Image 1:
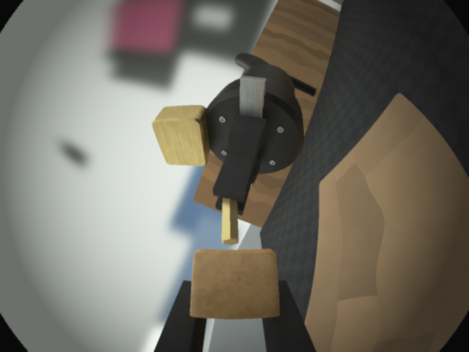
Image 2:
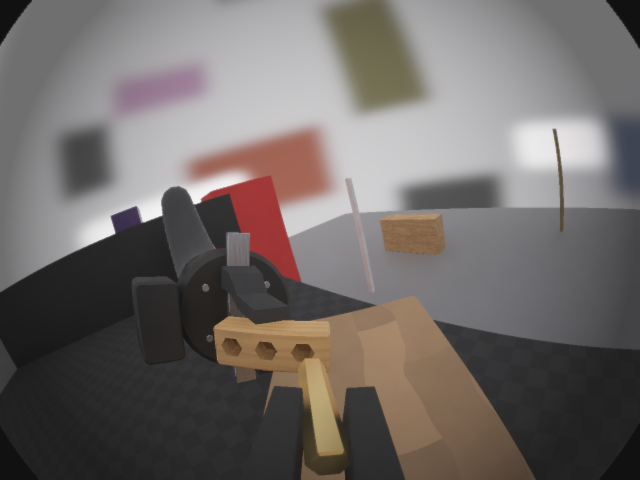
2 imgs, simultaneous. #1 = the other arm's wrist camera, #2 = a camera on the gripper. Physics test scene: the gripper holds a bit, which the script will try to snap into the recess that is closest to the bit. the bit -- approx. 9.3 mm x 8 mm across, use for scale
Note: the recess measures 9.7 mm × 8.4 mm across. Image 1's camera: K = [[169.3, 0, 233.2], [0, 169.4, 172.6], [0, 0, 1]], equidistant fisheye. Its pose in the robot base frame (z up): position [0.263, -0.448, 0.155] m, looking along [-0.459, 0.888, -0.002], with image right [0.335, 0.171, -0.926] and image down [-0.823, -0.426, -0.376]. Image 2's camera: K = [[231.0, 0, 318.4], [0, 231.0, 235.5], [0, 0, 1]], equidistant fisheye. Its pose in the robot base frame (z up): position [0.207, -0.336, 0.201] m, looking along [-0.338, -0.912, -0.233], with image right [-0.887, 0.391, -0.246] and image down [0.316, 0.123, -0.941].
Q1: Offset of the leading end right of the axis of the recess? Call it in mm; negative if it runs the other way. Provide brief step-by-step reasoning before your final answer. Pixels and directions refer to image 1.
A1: Leading end at [230, 242], recess at [232, 269]
Gap along the axis ≈ 13.9 mm
Pushed straight in, it lands at [230, 270]
Its miss has a component of 2.5 px left
Scale that way ≈ 2.27 px/mm
Offset = 2.5 / 2.27 = 1.1 mm
So: -1.1

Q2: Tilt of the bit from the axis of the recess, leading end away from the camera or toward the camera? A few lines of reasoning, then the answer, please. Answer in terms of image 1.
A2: Leading end at [230, 242]
20 mm back along its center line: [230, 208]
If it were straight, that would be at [230, 206]
The difference has a component of 2.2 px away from the camera
At about 0.86 px/mm, that's 2.2 / 0.86 = 2.6 mm
Its tail end leans asin(2.6 / 20) = 7° that way, so its leading end points toward the camera
So: Toward

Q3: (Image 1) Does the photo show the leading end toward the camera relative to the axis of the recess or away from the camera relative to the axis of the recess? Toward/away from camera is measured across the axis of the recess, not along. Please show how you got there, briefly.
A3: Image 1: leading end at [230, 242], recess at [232, 269]
Image 2: leading end at [311, 367], recess at [302, 353]
Let g be the gap along the axis, d the offset away from image 1's camera, and s the offset to the right in image 1
s ≈ -1.1 mm
In image 1 it looks 13.3 mm out along the axis: 0.99 g - 0.12 d = 13.3
In image 2 it looks 3.9 mm across the axis (right is positive): 0.98 d + 0.2 s = 3.9
Solving: g = 13.9 mm, d = 4.2 mm
So: Away

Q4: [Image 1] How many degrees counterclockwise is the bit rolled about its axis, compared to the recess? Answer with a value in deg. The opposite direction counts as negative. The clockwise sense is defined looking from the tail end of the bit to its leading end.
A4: -1
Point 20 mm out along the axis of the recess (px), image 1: [232, 227]
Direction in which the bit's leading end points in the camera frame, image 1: [0.02, 0.68, -0.73]
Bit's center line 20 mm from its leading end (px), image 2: [317, 401]
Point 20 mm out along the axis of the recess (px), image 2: [297, 379]
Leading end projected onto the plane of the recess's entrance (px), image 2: [313, 351]

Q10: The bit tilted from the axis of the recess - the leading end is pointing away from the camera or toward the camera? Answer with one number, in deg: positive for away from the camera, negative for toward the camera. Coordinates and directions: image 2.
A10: 2

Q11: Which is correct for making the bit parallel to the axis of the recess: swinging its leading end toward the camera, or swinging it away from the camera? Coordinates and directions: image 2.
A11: Toward
